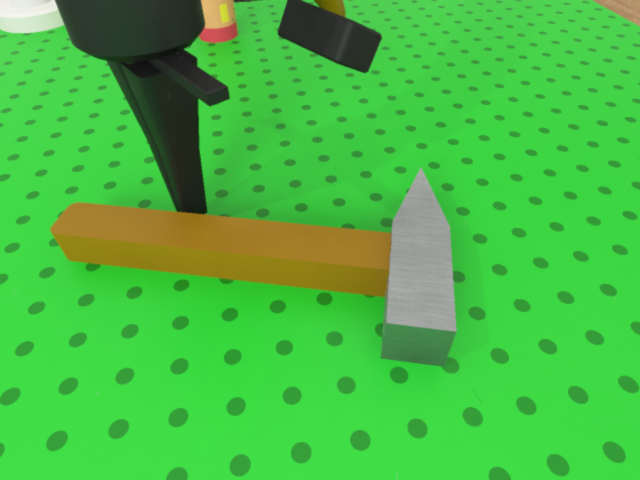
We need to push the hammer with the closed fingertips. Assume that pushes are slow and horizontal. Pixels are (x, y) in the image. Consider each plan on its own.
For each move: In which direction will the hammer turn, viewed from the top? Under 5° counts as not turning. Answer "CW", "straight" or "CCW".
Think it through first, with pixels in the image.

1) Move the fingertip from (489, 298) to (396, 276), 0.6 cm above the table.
Center of mass: (396, 266)
Looking along the push, its line passes 0.1 cm right of the center of mass.
That leaves almost no lever to turn it.
Answer: straight

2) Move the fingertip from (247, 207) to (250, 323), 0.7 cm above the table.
Center of mass: (396, 266)
Looking along the push, its line passes 8.0 cm right of the center of mass.
Pushing on the right turns it counterclockwise.
Answer: CCW

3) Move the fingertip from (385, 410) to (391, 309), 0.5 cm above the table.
Center of mass: (396, 266)
Looking along the push, its line passes 0.1 cm left of the center of mass.
That leaves almost no lever to turn it.
Answer: straight

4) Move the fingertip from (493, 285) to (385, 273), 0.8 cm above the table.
Center of mass: (396, 266)
The line of the push goes through the center of mass.
That leaves almost no lever to turn it.
Answer: straight
